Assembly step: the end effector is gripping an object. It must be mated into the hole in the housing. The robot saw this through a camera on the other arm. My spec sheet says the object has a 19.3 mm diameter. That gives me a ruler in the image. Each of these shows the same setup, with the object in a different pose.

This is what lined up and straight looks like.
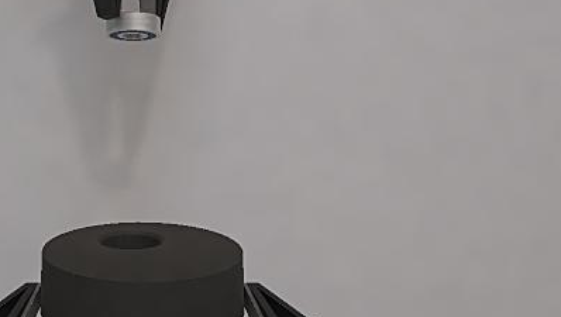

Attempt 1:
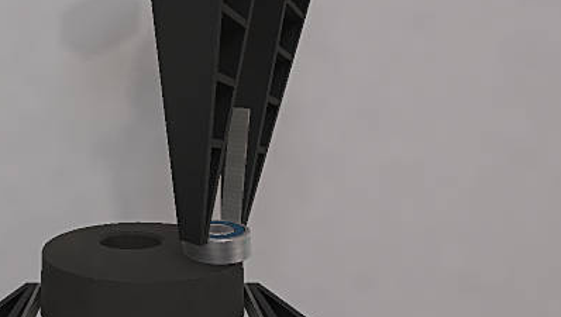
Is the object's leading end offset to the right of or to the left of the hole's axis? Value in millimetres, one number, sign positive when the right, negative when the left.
26.2
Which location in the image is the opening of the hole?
[130, 239]

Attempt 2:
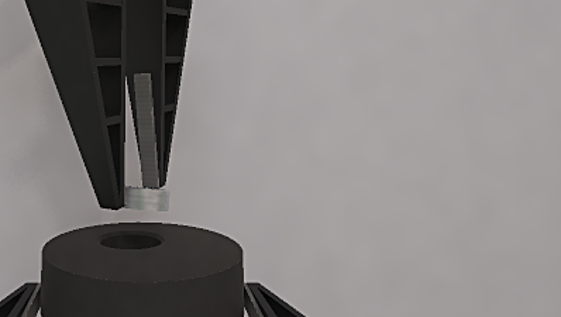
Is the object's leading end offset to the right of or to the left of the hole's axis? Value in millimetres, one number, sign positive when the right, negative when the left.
2.3
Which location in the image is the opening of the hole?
[130, 239]

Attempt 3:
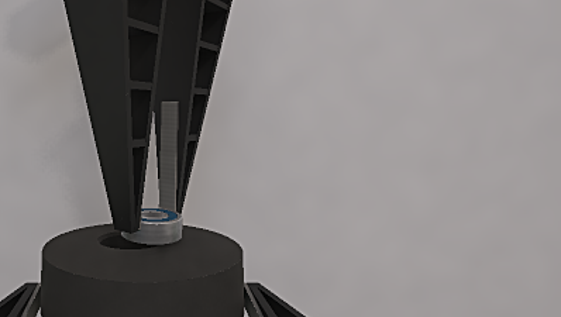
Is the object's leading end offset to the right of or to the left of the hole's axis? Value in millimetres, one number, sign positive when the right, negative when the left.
6.7
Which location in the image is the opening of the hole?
[130, 239]

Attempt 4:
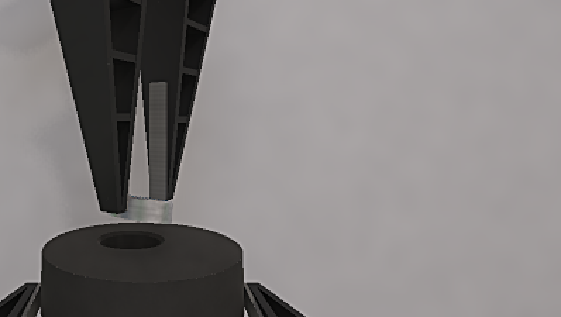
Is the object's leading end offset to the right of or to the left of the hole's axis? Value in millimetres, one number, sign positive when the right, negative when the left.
2.7
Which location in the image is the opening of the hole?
[130, 239]
